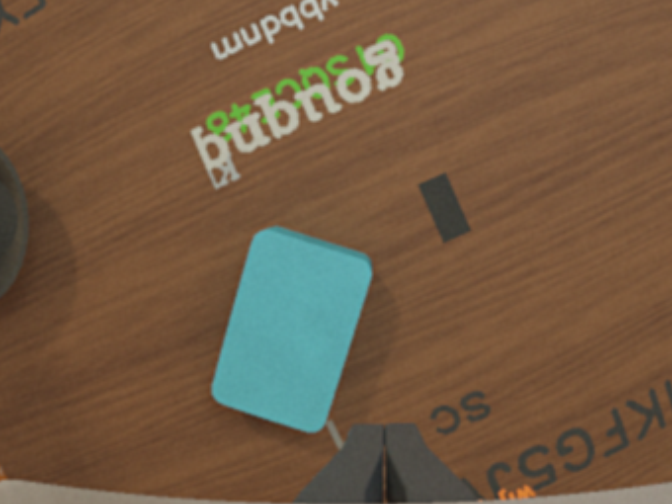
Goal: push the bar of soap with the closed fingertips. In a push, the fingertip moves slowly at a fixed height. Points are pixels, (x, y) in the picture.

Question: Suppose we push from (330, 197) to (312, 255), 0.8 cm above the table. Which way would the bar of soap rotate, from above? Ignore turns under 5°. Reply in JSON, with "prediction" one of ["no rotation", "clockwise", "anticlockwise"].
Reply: {"prediction": "no rotation"}
